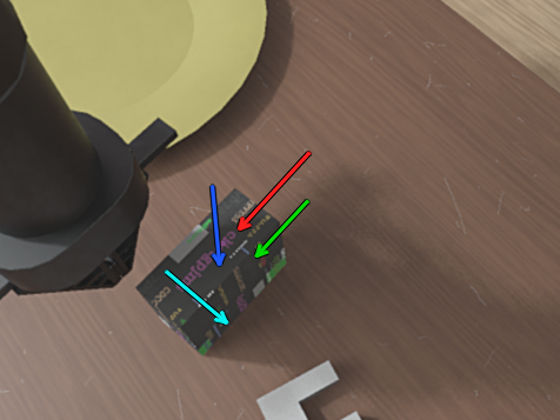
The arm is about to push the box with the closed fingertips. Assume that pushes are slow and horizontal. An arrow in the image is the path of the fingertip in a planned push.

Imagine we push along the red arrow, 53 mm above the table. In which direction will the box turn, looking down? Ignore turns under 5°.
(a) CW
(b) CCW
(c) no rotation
c
